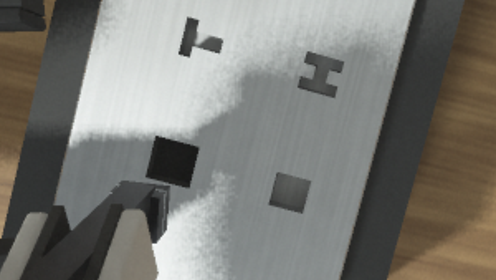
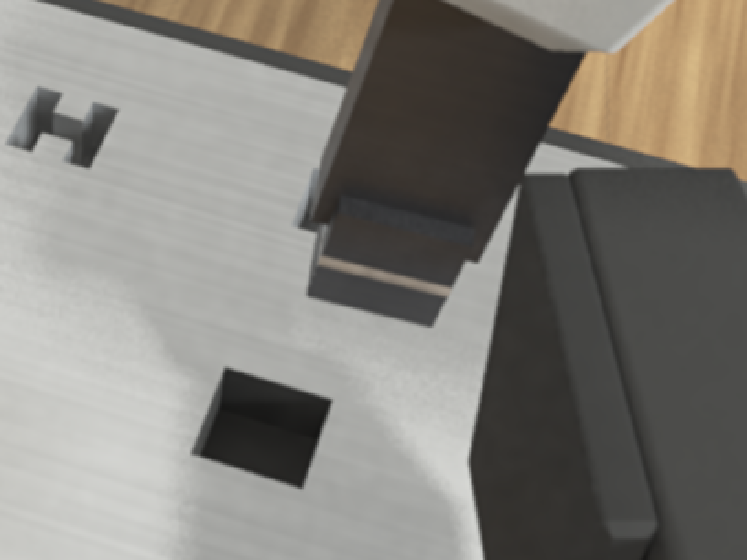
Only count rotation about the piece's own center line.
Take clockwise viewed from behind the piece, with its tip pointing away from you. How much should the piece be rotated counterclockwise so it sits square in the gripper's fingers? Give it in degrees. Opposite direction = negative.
+9
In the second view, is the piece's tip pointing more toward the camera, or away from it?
away
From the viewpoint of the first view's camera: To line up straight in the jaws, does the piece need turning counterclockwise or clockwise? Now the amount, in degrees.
counterclockwise, 9°
